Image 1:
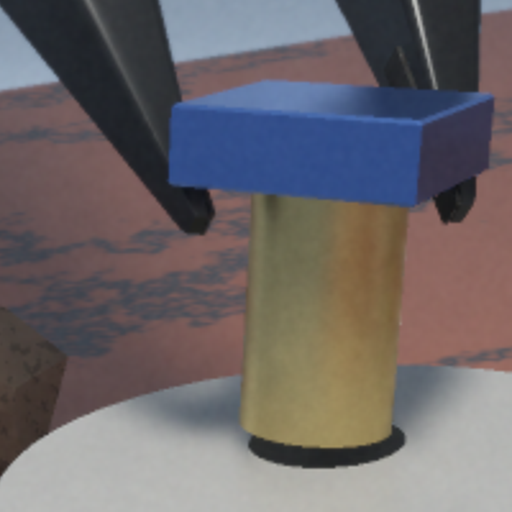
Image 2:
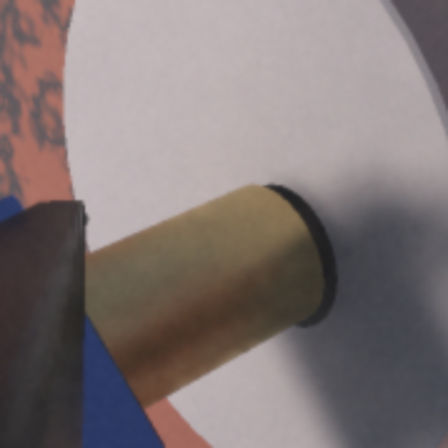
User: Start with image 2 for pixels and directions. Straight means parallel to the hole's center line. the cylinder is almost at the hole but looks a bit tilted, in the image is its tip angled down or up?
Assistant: its tip is angled up.
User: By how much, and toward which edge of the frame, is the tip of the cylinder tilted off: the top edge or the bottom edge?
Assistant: 6° toward the top edge
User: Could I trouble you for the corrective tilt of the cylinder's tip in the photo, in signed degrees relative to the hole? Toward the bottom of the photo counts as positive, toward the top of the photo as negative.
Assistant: +6°
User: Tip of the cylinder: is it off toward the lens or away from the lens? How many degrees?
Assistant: Toward the lens, 4°
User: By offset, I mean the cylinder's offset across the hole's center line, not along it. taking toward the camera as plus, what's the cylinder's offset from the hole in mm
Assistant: +1.1 mm
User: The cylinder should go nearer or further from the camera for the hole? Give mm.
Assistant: Further, 1.1 mm.
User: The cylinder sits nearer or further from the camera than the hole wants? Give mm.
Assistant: Nearer, 1.1 mm.
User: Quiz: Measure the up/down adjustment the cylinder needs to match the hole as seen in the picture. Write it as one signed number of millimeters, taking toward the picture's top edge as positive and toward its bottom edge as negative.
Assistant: -1.1 mm
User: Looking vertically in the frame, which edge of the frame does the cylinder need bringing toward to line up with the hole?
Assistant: The bottom edge
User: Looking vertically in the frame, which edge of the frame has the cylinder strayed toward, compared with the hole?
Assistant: The top edge
